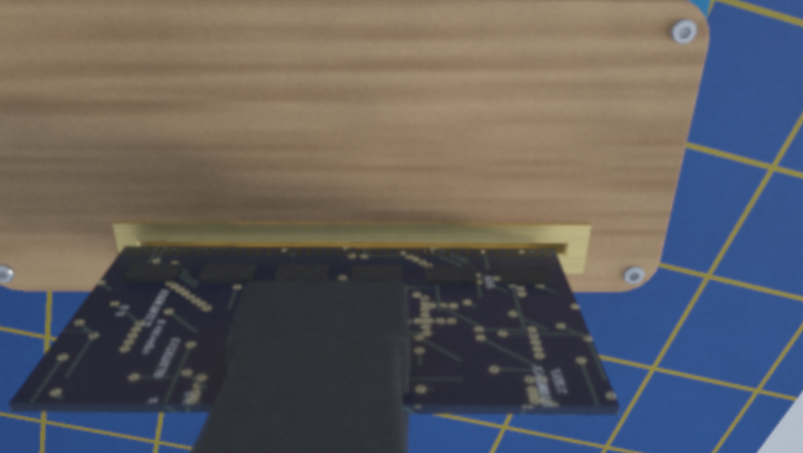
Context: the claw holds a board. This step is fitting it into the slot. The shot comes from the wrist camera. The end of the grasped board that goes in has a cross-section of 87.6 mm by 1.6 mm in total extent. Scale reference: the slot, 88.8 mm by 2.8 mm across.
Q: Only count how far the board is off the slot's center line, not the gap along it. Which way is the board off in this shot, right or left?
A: It's off to the left.
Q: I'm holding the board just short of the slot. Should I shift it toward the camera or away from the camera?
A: I should shift it away from the camera.
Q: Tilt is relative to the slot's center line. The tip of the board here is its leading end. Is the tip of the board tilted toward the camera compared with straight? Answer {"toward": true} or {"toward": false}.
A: {"toward": false}
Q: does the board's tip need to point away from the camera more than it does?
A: no
